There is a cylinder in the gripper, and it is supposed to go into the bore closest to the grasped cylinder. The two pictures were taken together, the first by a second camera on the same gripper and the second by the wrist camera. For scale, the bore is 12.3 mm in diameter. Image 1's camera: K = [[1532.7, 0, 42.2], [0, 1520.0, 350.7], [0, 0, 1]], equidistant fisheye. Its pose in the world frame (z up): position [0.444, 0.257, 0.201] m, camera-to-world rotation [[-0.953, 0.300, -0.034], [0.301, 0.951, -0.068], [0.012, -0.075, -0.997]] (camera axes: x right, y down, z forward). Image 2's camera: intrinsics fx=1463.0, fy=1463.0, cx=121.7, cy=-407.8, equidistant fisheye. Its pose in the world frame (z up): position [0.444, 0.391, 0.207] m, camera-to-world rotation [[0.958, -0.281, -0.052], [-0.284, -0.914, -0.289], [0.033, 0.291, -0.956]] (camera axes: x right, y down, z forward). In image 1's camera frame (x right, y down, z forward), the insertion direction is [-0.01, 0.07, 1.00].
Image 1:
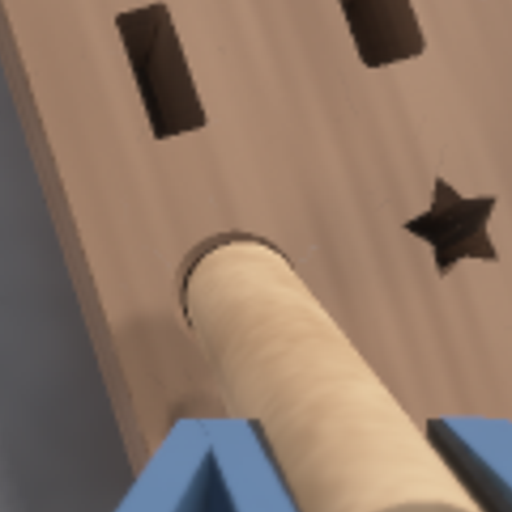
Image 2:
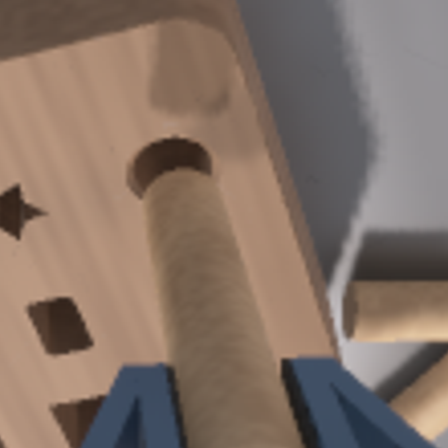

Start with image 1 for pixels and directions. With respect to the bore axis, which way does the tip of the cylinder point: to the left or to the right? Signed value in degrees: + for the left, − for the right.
-1

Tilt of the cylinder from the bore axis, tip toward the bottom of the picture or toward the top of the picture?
Up

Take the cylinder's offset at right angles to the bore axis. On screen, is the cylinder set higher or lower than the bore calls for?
lower
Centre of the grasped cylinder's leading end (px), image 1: [242, 298]
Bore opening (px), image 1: [236, 295]
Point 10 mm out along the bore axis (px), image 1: [249, 285]
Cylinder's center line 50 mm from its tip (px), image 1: [326, 442]
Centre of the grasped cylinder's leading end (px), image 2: [182, 206]
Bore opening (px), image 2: [173, 172]
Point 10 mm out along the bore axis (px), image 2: [177, 214]
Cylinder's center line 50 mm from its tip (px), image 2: [220, 361]
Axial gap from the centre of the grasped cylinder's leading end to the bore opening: 9.6 mm
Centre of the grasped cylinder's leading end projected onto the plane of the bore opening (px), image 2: [178, 166]
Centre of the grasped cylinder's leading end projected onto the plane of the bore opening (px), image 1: [230, 307]
